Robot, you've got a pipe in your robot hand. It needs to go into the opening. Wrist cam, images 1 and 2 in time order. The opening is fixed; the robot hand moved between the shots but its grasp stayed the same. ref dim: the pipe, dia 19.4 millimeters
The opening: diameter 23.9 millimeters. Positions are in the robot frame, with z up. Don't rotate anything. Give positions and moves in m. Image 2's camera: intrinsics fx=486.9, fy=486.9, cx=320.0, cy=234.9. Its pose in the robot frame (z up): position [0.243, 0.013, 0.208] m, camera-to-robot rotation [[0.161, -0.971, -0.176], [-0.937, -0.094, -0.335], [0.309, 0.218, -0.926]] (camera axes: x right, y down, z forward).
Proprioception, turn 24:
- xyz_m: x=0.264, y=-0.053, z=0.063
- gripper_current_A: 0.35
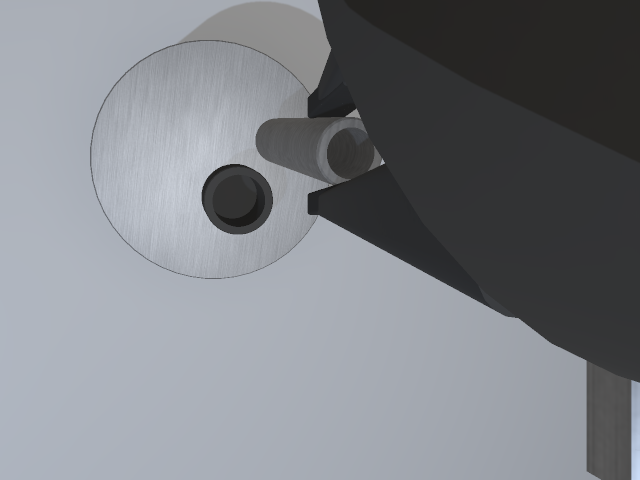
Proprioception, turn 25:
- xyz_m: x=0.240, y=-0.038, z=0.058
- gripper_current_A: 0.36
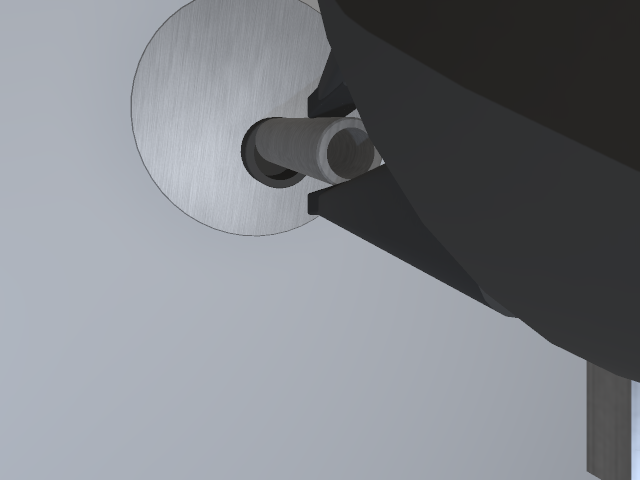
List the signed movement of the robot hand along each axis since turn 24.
x=-0.024, y=0.015, z=-0.005

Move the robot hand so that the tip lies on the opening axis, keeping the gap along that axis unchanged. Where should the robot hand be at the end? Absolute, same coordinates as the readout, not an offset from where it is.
x=0.235, y=-0.040, z=0.058
